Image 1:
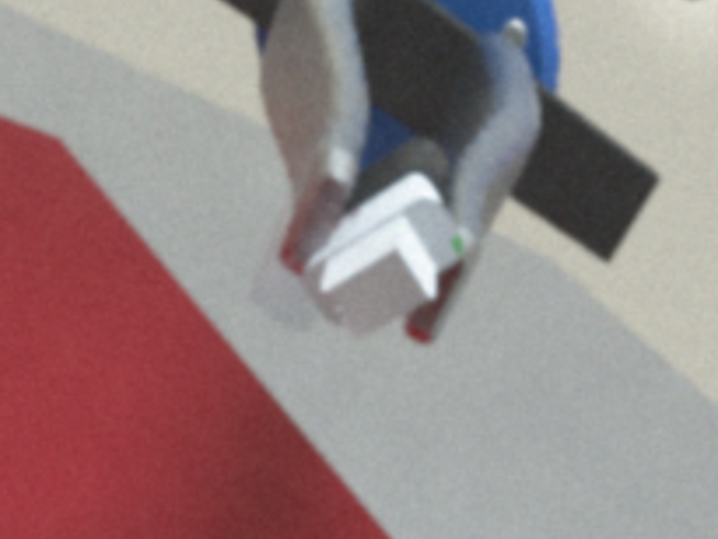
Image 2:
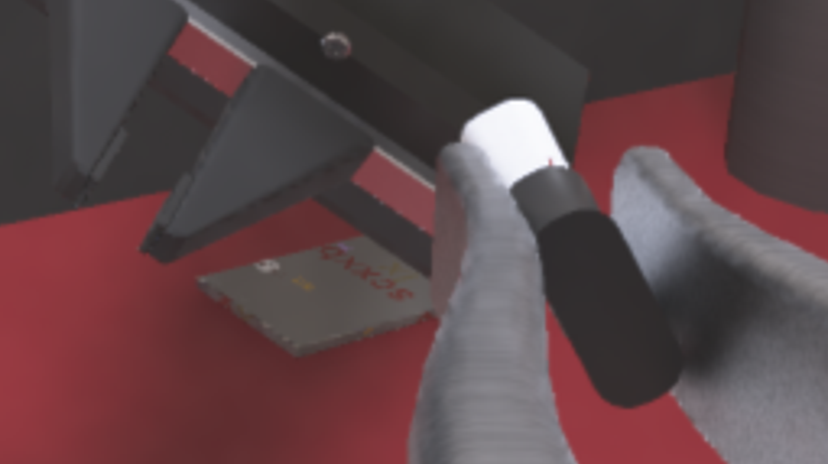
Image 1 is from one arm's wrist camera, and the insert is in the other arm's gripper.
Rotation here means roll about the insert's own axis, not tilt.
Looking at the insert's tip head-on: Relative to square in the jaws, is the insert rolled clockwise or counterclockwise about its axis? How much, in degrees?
29 degrees clockwise
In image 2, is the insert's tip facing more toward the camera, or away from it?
Away
